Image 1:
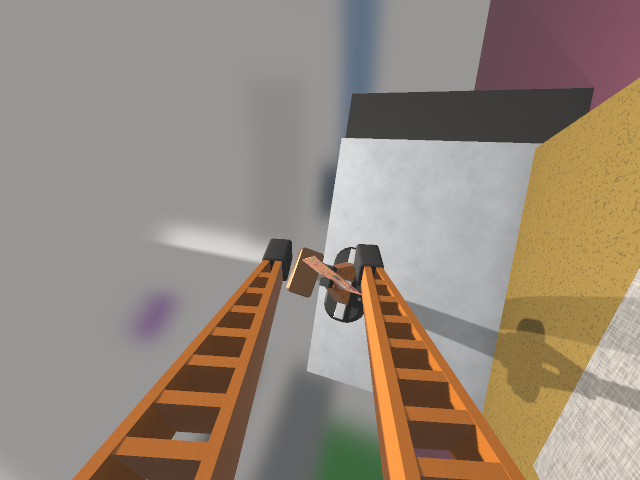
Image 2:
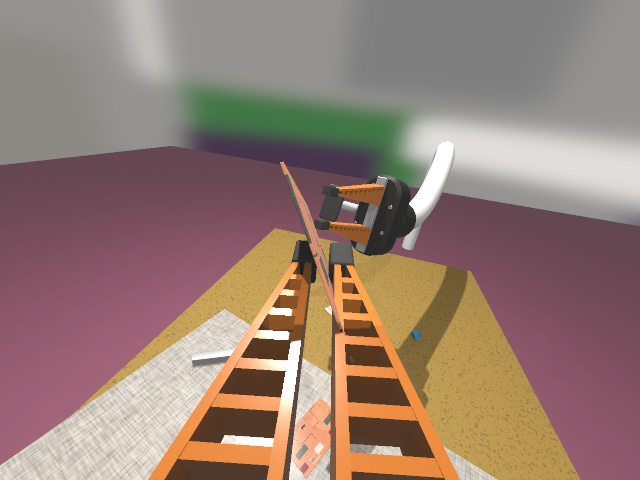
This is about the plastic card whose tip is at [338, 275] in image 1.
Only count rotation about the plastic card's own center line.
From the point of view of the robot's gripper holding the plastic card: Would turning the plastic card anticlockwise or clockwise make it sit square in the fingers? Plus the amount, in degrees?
23° clockwise

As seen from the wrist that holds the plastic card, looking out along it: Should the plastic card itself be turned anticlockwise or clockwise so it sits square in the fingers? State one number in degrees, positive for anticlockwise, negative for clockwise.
-23
